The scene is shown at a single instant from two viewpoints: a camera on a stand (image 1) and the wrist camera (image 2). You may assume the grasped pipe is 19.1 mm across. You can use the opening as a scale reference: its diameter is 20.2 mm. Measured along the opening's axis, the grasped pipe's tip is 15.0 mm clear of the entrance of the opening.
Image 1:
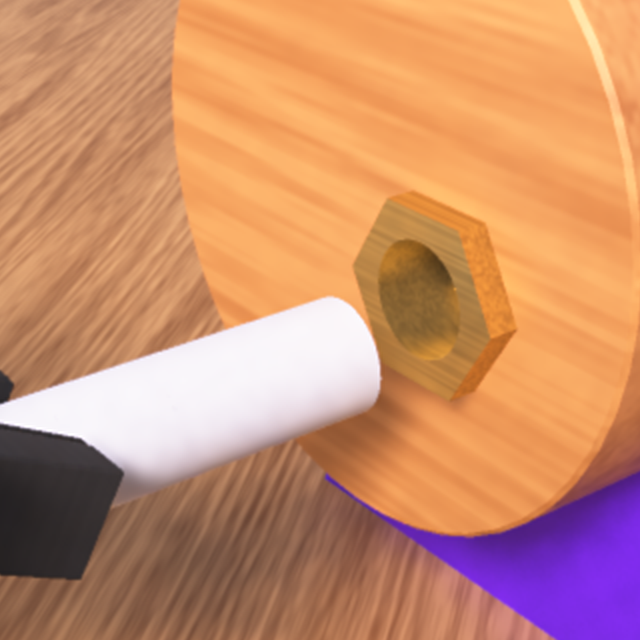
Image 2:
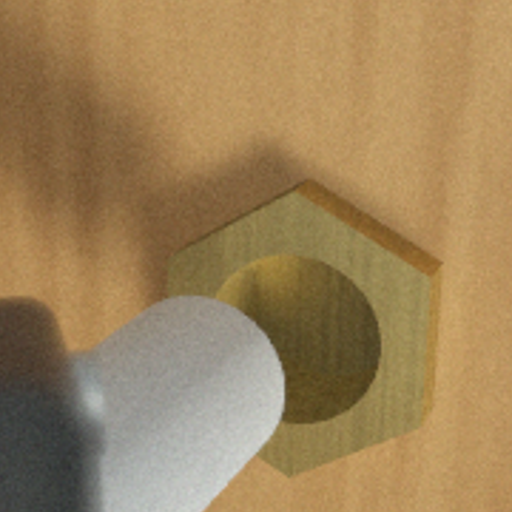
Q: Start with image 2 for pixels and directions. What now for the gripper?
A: Move the grasped pipe 5.5 mm right. Then push it straight in.
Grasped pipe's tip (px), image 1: [343, 355]
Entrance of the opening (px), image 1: [418, 300]
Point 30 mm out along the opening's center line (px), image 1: [266, 350]
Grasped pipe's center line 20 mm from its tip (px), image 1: [237, 393]
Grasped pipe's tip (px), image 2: [197, 382]
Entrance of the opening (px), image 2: [291, 341]
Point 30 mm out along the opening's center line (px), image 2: [195, 447]
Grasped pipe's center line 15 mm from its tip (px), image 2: [139, 434]
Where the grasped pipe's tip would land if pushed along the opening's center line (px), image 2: [244, 335]
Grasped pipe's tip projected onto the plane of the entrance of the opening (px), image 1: [415, 330]
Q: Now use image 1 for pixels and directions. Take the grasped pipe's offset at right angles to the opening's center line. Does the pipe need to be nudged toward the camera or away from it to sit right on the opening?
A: Toward it
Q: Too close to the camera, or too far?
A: Too far.
